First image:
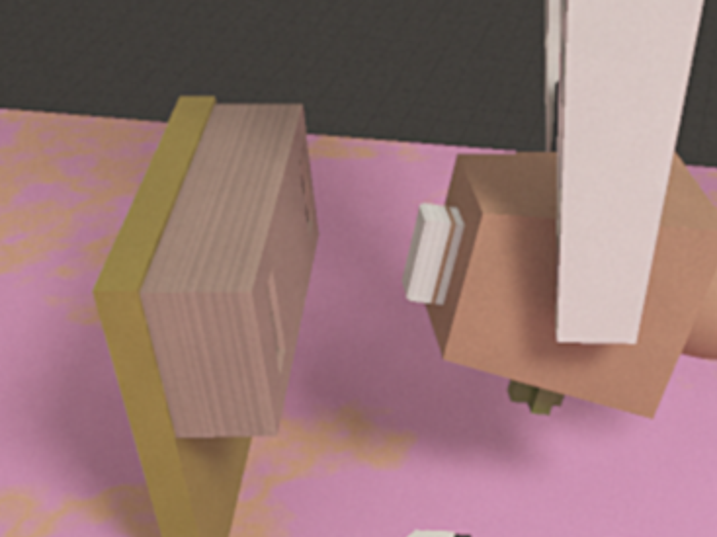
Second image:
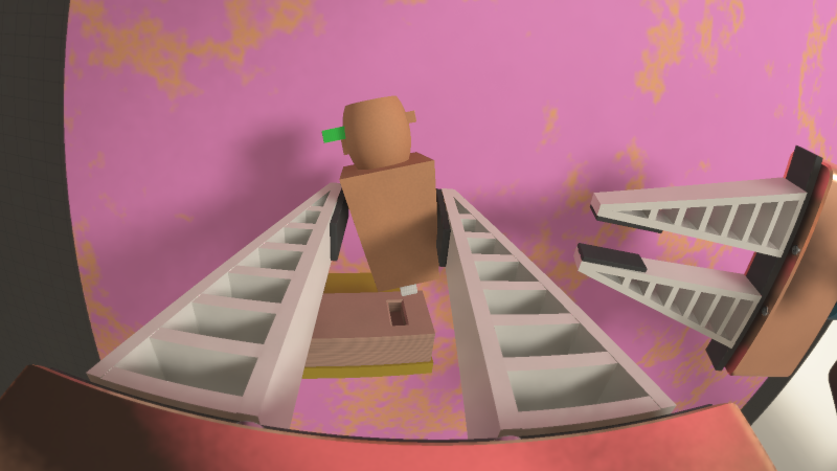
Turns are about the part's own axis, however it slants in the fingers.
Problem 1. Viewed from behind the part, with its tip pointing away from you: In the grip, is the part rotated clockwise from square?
no
